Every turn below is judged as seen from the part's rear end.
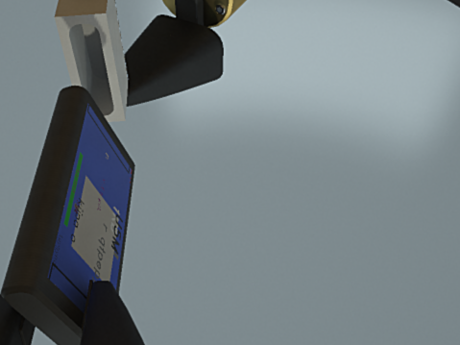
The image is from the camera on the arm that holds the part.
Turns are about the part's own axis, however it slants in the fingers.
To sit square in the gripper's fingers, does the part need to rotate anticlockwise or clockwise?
Clockwise
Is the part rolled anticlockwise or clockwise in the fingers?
Anticlockwise
